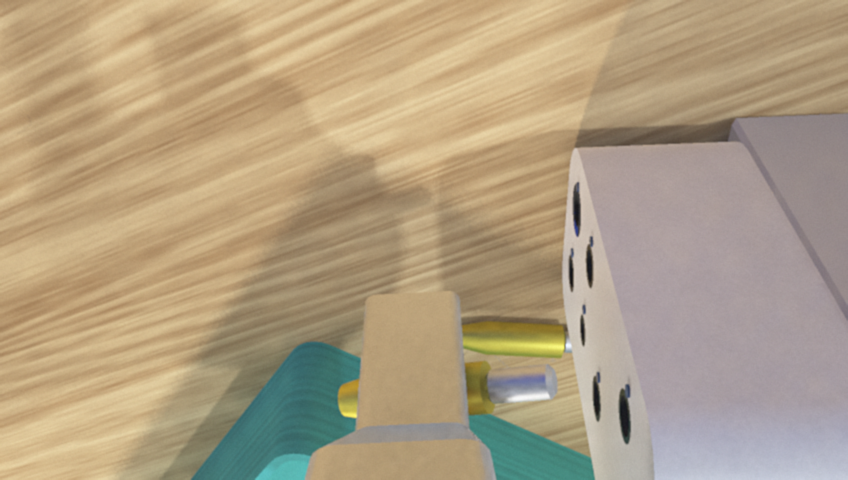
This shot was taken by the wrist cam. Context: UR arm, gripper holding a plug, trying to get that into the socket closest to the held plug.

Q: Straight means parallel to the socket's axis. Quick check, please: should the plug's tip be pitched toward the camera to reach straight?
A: No

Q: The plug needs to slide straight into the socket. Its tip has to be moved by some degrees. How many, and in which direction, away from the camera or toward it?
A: 19 degrees, away from the camera.

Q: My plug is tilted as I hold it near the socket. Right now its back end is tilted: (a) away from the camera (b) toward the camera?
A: a

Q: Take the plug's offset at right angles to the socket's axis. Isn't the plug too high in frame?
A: Yes

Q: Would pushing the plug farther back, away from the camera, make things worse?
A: Yes

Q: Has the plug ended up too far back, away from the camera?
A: Yes

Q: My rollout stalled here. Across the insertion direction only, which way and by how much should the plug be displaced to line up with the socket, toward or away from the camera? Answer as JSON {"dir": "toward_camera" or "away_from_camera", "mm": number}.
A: {"dir": "toward_camera", "mm": 3}

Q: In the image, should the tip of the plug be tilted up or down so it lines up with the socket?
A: down
